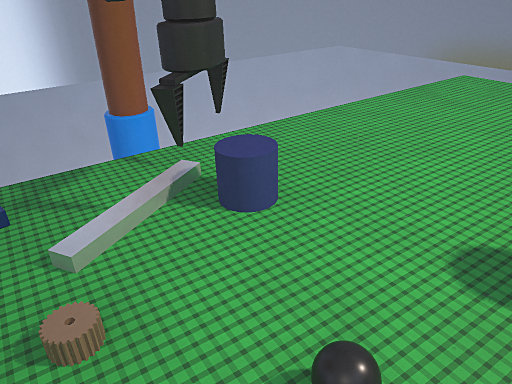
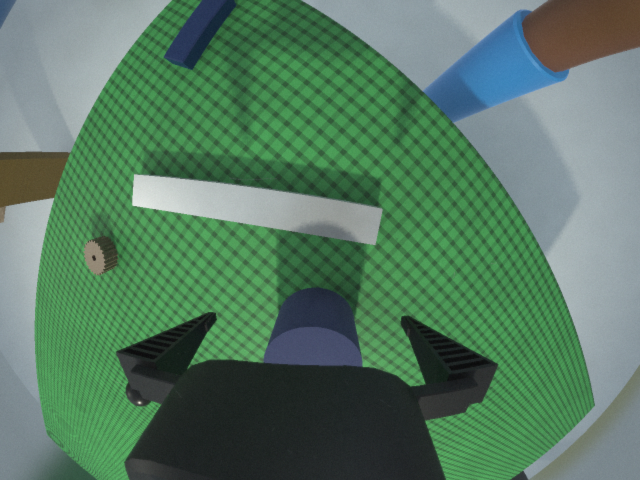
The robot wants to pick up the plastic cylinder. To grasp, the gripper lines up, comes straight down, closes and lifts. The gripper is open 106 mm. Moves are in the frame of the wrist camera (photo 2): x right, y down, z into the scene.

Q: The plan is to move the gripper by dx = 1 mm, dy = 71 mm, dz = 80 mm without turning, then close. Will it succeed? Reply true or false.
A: false

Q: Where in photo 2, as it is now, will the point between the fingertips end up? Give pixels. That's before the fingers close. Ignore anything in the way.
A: (313, 366)

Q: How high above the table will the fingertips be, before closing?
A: 21 mm

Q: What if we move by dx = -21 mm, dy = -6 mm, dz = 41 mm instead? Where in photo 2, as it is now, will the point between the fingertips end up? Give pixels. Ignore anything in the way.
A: (279, 295)

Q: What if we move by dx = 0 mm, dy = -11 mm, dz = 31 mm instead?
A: (308, 290)

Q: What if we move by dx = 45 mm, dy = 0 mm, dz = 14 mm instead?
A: (381, 312)

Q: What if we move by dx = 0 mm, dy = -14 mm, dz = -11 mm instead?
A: (305, 301)

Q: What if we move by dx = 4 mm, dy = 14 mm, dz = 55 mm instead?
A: (315, 316)

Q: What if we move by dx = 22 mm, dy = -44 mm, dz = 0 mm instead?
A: (347, 240)

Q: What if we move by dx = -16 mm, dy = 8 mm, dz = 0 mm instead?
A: (277, 333)

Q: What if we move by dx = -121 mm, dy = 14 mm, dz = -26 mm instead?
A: (106, 337)
